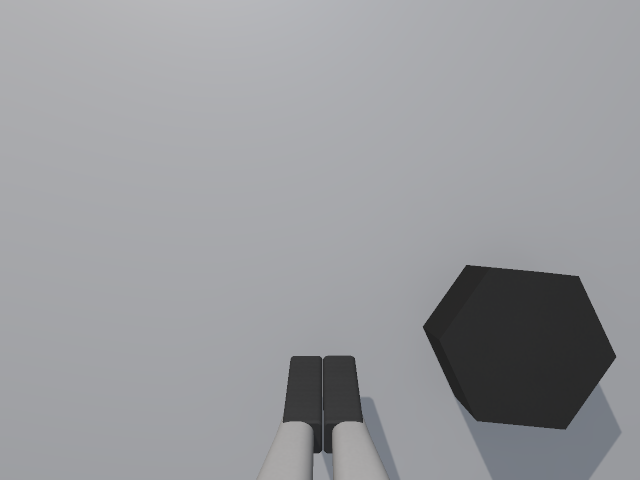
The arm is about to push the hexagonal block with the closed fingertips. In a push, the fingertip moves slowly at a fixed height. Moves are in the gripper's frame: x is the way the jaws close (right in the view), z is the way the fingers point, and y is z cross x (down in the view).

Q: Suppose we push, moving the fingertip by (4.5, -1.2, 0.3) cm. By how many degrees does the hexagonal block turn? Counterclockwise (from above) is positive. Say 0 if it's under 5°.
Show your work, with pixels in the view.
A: The push goes from (322, 368) to (472, 327).
In the view, it goes mostly right.
The center of mass is at (511, 340).
The push's line passes above the center of mass.
Pushing right, above the center of mass, turns it clockwise.
Answer: -20
